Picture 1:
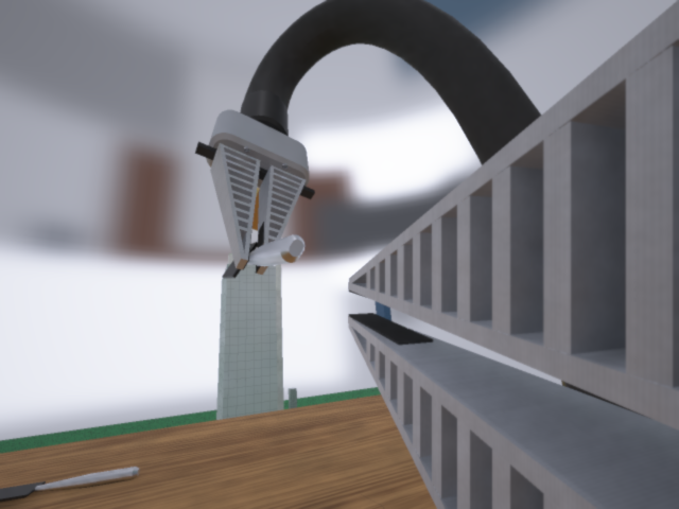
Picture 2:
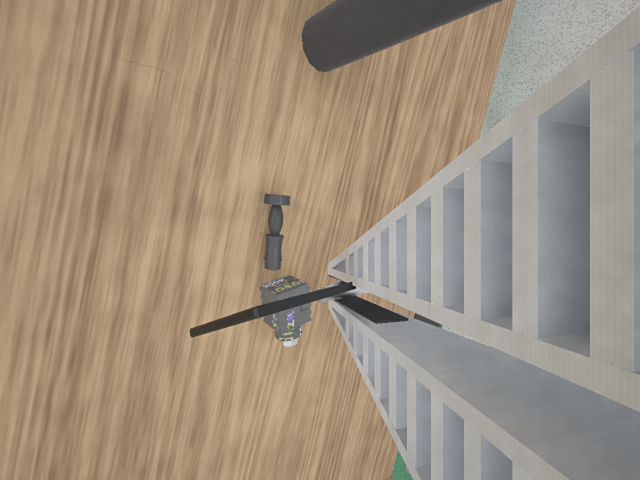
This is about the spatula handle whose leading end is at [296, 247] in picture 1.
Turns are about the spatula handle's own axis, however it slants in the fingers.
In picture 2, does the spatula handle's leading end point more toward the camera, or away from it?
away
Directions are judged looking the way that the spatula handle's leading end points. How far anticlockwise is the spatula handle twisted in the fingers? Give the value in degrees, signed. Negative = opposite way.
19.9
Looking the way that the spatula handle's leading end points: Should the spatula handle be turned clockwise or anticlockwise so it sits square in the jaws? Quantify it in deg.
19.9° clockwise
